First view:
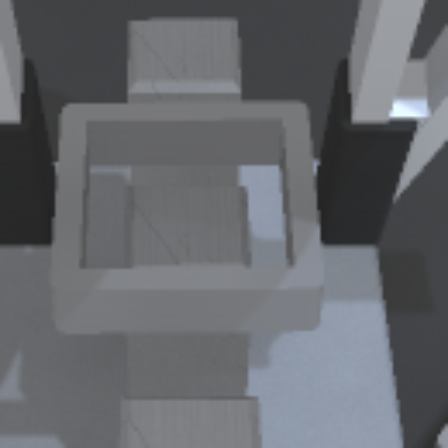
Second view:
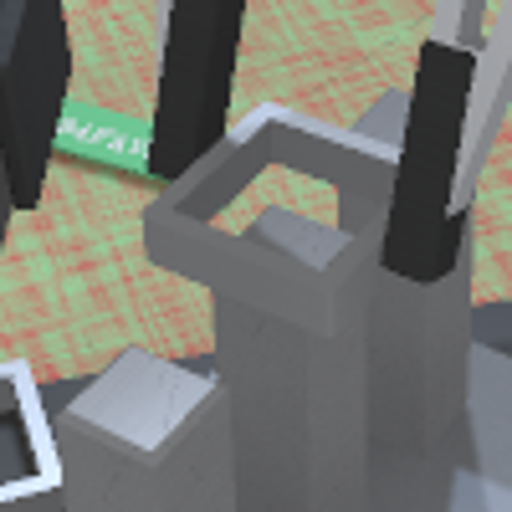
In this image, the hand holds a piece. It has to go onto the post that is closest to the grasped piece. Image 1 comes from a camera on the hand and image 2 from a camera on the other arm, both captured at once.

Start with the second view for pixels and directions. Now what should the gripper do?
It's lined up and straight, so guide it straight on.
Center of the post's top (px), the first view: [186, 224]
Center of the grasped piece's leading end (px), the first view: [186, 235]
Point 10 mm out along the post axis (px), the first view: [186, 163]
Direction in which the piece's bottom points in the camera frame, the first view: [0.00, 0.67, 0.74]
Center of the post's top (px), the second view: [287, 246]
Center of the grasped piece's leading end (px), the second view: [297, 236]
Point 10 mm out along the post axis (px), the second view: [285, 186]
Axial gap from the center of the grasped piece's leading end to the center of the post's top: 0 mm
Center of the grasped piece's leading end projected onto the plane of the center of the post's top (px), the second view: [297, 237]
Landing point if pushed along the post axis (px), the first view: [186, 237]
